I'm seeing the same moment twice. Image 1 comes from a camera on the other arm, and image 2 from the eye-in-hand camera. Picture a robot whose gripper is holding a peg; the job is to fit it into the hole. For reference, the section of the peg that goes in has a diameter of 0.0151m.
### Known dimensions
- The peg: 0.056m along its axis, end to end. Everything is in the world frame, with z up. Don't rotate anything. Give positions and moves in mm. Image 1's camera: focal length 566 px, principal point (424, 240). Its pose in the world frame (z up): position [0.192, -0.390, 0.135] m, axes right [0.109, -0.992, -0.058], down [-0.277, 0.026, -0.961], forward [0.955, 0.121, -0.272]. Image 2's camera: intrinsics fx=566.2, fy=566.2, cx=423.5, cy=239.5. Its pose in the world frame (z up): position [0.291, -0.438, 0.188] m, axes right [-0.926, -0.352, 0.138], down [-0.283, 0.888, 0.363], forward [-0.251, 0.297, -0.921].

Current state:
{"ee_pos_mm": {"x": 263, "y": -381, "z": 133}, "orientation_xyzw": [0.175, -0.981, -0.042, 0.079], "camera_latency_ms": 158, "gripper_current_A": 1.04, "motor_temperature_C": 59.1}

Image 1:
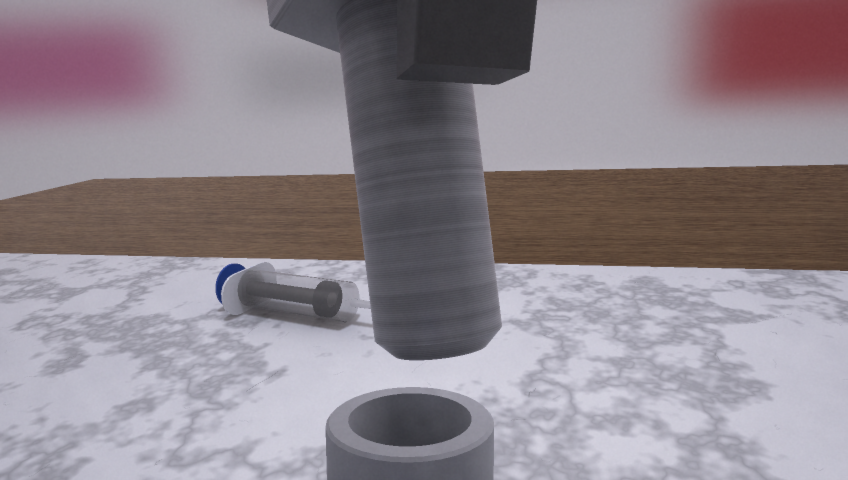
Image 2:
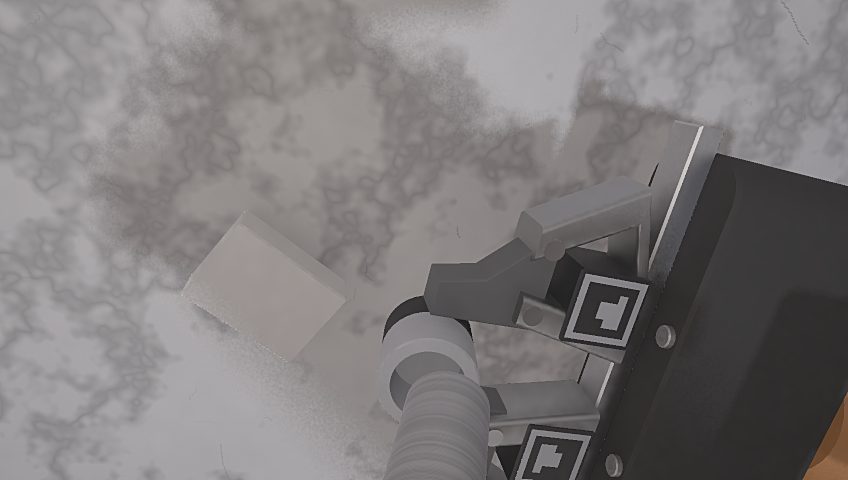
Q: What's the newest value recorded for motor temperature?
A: 59.1 C
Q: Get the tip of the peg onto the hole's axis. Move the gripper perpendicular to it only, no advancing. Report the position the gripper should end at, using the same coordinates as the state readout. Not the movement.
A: {"x": 265, "y": -377, "z": 133}
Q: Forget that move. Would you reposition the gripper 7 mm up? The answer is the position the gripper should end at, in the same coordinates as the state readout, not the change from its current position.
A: {"x": 263, "y": -381, "z": 140}
